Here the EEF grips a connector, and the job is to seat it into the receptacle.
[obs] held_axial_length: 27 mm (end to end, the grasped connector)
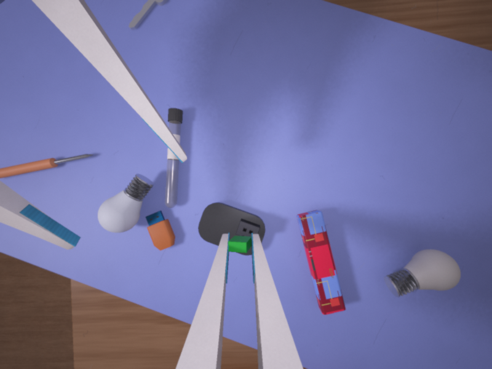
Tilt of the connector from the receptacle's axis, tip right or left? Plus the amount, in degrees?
Right, 9°
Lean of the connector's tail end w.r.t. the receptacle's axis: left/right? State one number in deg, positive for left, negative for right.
+9
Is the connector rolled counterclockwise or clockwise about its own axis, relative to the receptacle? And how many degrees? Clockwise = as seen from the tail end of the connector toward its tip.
Can't tell exactly from this view: probably between 6° clockwise and 22° counterclockwise. I'd look again from closer, or from another side.
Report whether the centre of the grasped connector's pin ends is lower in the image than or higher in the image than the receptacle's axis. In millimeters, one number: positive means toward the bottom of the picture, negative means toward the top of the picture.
+0.3
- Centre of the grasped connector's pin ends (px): (246, 236)
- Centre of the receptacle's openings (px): (247, 231)
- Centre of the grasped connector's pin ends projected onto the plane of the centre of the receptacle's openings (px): (247, 231)
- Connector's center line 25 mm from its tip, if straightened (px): (245, 246)
